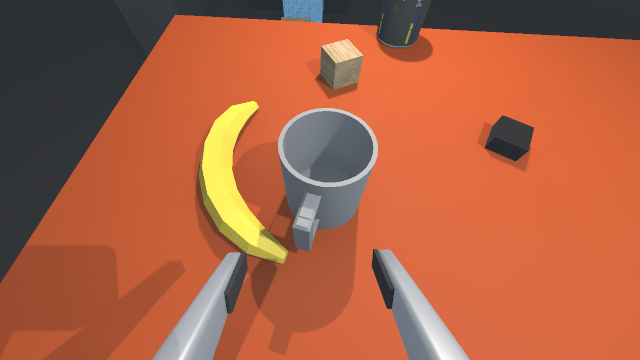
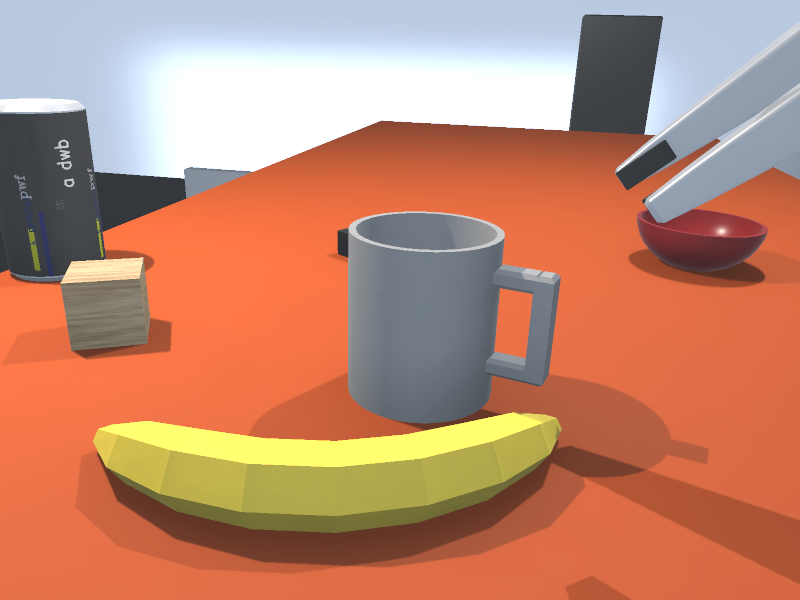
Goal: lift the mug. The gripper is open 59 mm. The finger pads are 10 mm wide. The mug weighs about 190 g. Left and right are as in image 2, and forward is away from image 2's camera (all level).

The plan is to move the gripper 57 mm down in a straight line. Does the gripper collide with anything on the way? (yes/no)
no
